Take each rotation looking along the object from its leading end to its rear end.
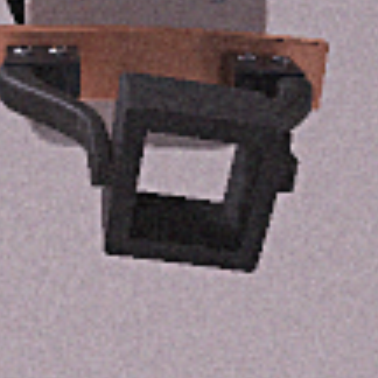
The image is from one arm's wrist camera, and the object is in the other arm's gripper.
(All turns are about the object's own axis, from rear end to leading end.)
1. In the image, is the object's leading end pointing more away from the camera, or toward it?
toward
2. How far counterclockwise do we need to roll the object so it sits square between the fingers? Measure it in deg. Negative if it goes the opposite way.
5.7
